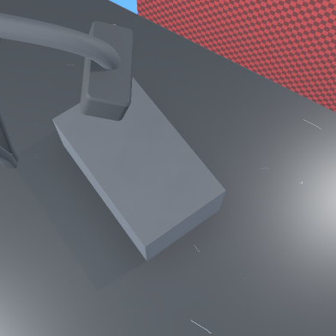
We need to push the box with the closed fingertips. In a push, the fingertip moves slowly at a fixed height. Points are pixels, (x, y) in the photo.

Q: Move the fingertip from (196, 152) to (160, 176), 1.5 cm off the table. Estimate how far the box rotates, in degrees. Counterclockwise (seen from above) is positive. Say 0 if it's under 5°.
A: -19
